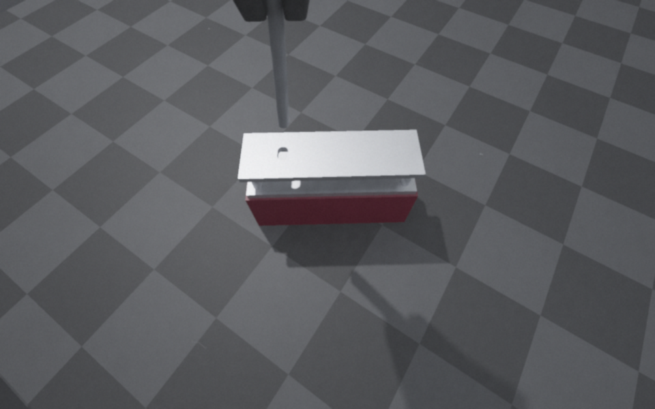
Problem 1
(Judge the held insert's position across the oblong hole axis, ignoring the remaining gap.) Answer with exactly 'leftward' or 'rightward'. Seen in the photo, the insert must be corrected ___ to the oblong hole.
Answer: leftward
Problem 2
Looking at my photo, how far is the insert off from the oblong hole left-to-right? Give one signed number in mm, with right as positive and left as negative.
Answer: +3.4 mm
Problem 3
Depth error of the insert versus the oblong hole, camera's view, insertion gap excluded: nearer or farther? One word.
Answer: nearer
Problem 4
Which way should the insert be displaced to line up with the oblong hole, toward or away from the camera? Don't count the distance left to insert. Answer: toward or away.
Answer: away
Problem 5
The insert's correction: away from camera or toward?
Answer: Away from the camera.
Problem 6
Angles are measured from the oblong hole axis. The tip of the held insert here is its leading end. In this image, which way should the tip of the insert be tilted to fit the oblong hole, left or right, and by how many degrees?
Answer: Right, 5 degrees
